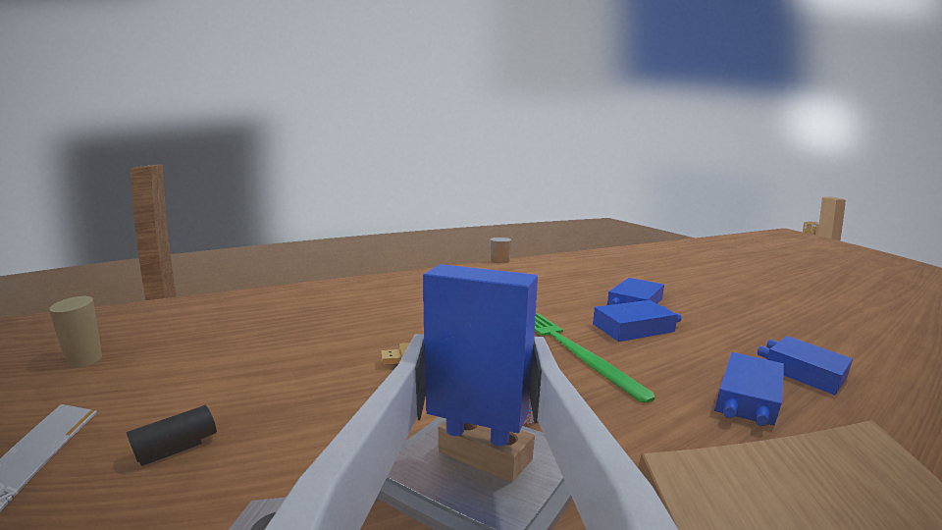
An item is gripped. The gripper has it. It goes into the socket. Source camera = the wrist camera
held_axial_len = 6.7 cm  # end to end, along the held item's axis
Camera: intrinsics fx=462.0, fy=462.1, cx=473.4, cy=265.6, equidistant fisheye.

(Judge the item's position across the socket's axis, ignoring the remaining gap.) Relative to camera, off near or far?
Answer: Near
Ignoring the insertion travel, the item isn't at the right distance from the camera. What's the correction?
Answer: Move it farther from the camera.
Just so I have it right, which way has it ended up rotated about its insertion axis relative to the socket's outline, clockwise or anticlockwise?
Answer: Anticlockwise
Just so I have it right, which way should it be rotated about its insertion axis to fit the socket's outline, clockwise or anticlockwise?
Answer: Clockwise
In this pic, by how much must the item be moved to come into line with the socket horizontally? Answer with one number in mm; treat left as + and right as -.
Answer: -3.6 mm
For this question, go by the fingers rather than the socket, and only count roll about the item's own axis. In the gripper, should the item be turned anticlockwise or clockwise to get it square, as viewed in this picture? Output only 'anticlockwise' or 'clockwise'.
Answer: anticlockwise
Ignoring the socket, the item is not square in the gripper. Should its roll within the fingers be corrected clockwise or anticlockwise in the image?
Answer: Anticlockwise
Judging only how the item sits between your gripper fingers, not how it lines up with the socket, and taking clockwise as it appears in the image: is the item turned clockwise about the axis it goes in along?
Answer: Yes
